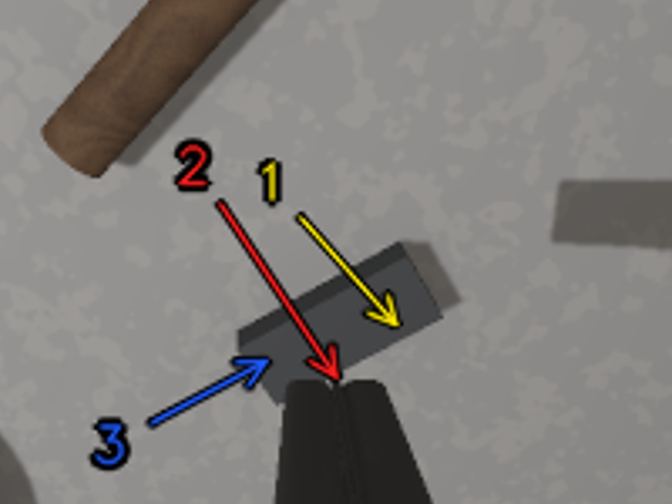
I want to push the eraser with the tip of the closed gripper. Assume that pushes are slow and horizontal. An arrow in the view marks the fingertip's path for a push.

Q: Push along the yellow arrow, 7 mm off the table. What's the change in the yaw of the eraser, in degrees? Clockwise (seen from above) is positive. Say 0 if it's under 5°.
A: 48
